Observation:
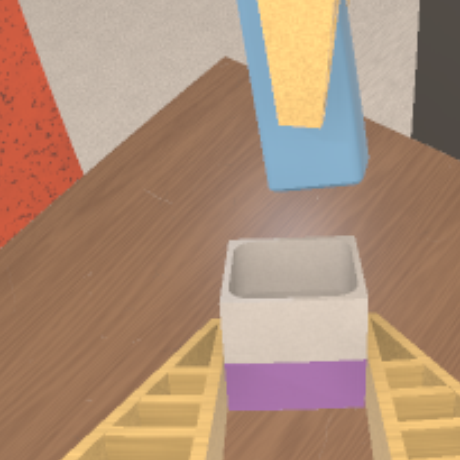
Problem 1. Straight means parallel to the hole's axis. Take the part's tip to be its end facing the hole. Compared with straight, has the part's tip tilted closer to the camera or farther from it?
Closer to the camera.

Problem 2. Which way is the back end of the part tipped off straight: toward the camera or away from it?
The back end is tipped away from the camera.

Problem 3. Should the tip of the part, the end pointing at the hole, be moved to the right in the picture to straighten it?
No

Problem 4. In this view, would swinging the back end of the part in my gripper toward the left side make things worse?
Yes

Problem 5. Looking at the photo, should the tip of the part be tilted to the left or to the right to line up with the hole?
To the left.

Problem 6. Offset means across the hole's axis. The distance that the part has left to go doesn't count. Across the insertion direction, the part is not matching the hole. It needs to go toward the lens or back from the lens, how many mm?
Toward the lens, 18.0 mm.

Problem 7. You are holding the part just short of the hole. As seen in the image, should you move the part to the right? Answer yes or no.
No

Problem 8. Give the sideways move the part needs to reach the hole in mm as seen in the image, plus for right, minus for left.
-6.0 mm
